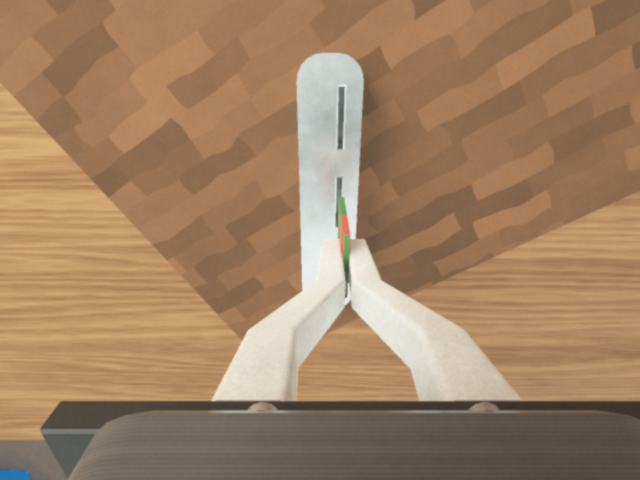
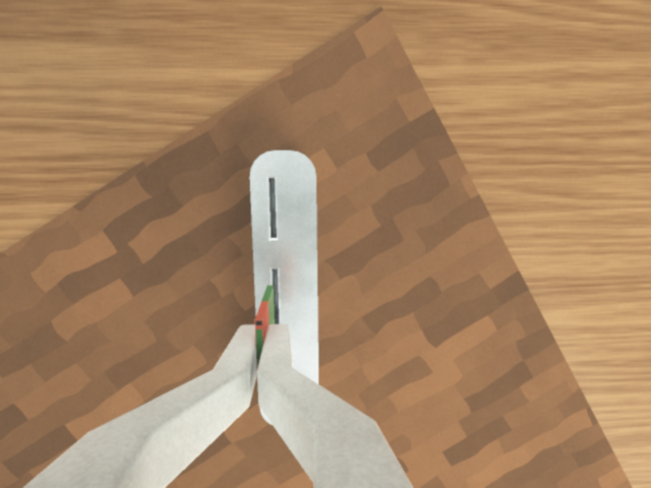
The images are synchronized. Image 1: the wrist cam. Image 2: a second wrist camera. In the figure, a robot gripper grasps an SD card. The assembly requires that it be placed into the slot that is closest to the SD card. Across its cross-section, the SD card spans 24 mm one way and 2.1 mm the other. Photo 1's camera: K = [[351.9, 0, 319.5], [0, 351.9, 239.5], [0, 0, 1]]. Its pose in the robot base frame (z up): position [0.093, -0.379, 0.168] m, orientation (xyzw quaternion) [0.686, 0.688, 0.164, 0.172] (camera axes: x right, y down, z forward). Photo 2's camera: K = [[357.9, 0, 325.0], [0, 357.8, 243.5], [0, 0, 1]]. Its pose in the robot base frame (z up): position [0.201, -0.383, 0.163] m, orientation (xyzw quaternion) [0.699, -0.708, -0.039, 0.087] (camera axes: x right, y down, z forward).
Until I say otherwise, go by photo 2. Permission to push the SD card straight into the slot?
Yes. It's lined up and straight, so push it straight in.
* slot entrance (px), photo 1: (338, 204)
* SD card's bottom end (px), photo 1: (340, 225)
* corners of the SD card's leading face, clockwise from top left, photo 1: (338, 196), (344, 196), (342, 251), (337, 251)
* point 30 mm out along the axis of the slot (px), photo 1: (341, 233)
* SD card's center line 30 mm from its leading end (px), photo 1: (345, 264)
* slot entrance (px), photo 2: (275, 297)
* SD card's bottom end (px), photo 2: (271, 317)
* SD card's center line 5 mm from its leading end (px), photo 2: (270, 322)
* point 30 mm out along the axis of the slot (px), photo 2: (269, 326)
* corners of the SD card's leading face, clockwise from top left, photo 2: (267, 284), (273, 284), (275, 348), (269, 348)
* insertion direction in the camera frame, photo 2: [-0.07, -0.18, 0.98]
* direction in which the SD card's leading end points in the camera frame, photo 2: [-0.06, -0.18, 0.98]
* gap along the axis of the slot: 22.3 mm
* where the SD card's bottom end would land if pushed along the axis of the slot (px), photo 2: (275, 297)
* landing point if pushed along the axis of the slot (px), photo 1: (338, 204)

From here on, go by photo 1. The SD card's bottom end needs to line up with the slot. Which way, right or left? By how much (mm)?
right, 0.1 mm
